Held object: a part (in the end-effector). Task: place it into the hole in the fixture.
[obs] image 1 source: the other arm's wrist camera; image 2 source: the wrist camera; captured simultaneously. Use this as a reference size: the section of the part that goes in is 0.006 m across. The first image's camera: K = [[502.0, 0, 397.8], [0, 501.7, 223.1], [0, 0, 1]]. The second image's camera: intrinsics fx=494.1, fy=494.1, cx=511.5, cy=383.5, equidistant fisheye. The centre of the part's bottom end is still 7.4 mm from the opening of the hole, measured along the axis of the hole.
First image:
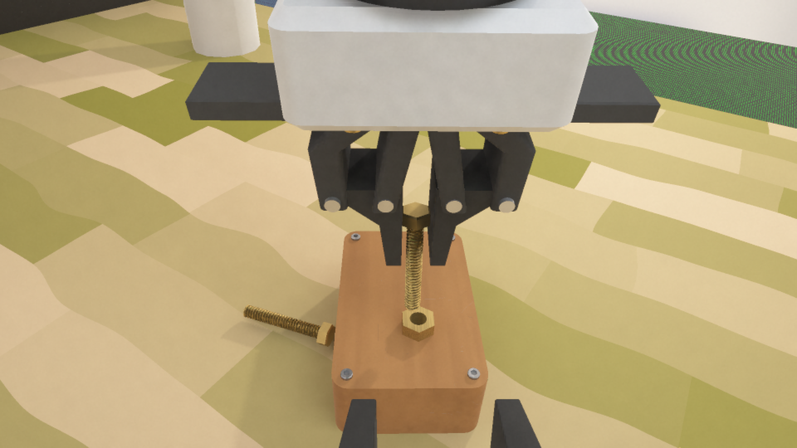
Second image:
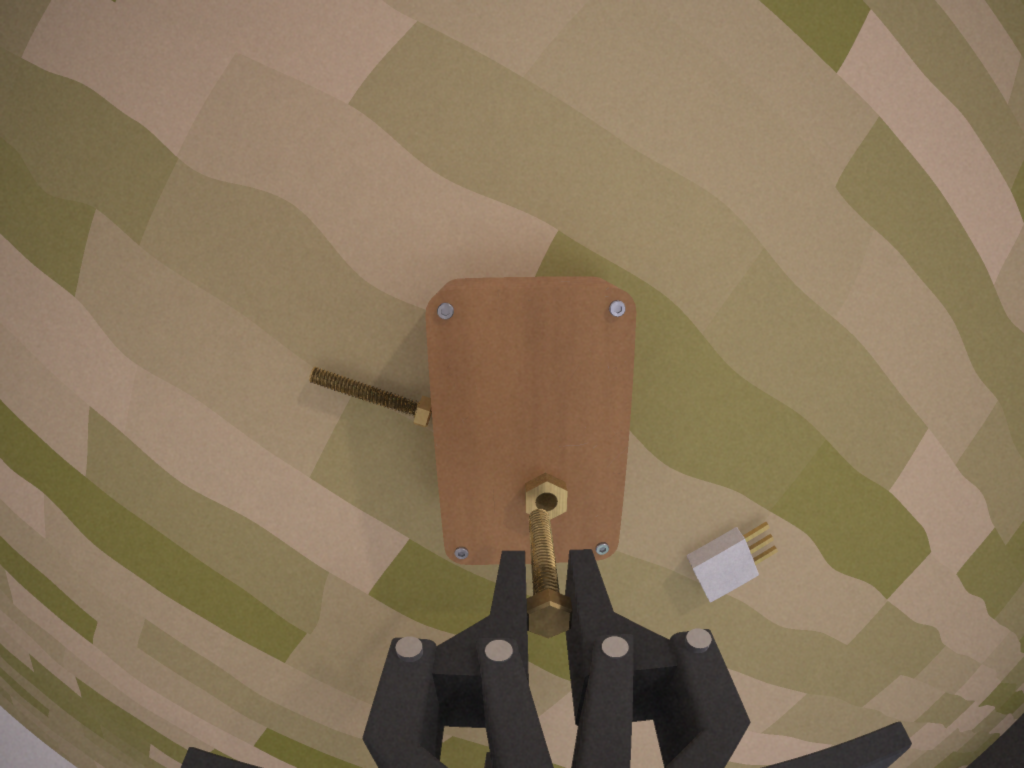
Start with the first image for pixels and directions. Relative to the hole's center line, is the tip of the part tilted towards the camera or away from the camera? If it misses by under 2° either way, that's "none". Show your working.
Tip at (412, 305)
30 mm back along its center line: (414, 241)
If it were straight, that would be at (416, 244)
The difference has a component of 2.9 px away from the camera
At about 1.88 px/mm, that's 2.9 / 1.88 = 1.5 mm
Its back end leans asin(1.5 / 30) = 3° that way, so its tip points towards the camera
Final answer: towards
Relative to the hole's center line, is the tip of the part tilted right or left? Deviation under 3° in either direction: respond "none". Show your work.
Tip at (412, 305)
30 mm back along its center line: (414, 241)
If it were straight, that would be at (416, 244)
The difference has a component of 1.9 px left
At about 2.94 px/mm, that's 1.9 / 2.94 = 0.6 mm
Its back end leans asin(0.6 / 30) = 1° that way, so its tip points right
Final answer: none
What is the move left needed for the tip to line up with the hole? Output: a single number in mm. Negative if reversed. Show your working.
Tip at (412, 305), hole at (418, 318)
Gap along the axis ≈ 7.4 mm
Pushed straight in, it lands at (411, 319)
Its miss has a component of 6.7 px left
Scale that way ≈ 2.6 px/mm
Offset = 6.7 / 2.6 = 2.6 mm
Final answer: -2.6
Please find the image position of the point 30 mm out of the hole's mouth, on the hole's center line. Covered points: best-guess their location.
(422, 260)
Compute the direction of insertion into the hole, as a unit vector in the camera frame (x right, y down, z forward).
[-0.03, 0.79, 0.61]
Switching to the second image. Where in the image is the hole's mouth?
(546, 502)
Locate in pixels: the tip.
(539, 517)
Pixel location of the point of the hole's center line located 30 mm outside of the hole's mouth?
(556, 566)
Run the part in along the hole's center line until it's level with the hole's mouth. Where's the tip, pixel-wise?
(537, 503)
